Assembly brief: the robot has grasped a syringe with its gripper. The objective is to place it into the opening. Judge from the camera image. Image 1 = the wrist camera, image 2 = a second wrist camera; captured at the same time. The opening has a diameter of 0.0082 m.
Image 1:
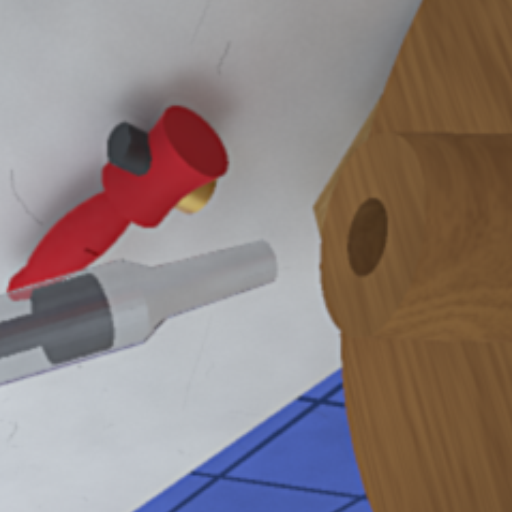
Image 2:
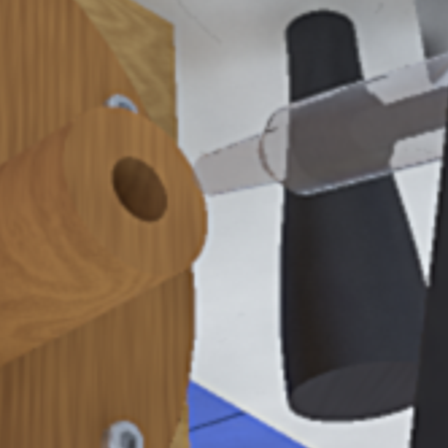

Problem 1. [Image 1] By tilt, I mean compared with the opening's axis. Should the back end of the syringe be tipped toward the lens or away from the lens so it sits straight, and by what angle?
Away from the lens, 6°

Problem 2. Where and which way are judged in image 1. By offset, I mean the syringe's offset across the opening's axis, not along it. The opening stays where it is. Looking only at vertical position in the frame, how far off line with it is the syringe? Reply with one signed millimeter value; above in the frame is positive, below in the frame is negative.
-3 mm

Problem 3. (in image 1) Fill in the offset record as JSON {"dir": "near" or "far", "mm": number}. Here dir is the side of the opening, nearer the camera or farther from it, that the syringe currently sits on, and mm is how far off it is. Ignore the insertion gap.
{"dir": "near", "mm": 2}

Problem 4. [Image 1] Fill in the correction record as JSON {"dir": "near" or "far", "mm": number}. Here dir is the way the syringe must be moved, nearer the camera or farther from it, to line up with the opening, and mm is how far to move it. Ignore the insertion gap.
{"dir": "far", "mm": 2}

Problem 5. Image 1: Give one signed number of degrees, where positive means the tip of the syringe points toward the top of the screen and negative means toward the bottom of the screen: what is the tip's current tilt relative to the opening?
18

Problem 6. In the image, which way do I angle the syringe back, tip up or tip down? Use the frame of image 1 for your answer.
Tip down
